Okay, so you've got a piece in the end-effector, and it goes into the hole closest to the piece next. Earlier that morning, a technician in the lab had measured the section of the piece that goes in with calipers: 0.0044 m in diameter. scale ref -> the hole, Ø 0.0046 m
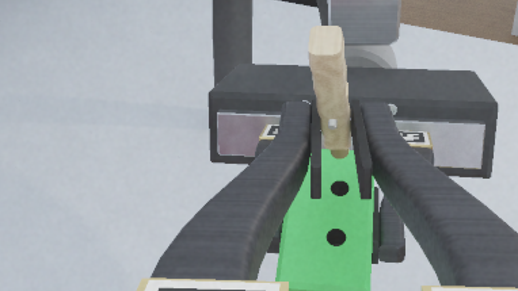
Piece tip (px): (339, 151)
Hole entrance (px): (339, 188)
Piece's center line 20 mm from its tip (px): (334, 108)
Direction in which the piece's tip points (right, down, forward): [0.15, 0.51, 0.84]
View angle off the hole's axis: 32°
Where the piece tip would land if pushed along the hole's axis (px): (340, 175)
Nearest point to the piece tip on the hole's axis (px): (339, 164)

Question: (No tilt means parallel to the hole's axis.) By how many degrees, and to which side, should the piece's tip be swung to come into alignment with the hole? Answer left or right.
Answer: 3 degrees, left

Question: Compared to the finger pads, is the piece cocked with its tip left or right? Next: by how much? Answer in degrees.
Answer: 6° right

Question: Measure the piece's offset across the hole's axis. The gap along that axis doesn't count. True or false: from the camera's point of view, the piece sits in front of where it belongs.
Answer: False

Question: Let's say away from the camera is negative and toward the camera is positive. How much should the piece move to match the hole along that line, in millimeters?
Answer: +4 mm

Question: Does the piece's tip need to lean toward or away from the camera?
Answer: It needs to lean toward the camera.
